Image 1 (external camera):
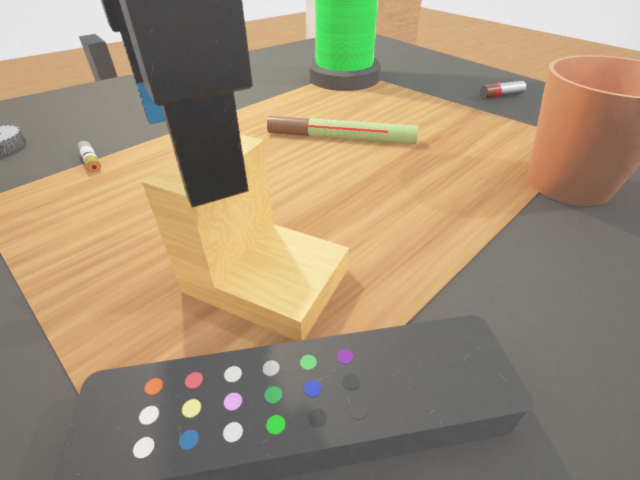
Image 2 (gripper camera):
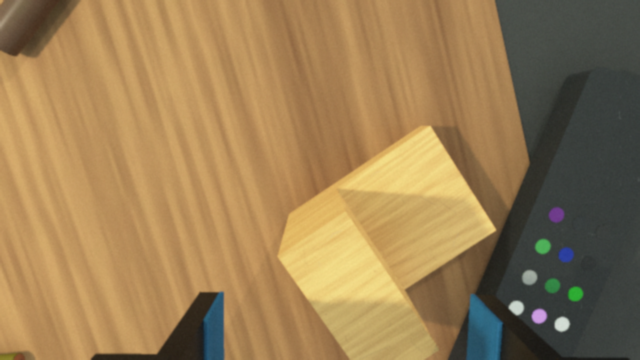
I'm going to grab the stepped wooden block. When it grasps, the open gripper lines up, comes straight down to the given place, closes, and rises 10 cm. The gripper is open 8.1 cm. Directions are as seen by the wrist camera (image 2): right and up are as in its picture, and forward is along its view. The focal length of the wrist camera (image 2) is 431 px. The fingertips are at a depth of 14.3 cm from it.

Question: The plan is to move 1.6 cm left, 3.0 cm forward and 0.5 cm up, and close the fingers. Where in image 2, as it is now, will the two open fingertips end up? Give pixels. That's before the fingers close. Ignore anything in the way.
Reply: (200, 287) and (402, 290)

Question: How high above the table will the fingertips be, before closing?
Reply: 4.7 cm

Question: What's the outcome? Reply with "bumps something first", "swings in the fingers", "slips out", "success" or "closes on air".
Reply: bumps something first
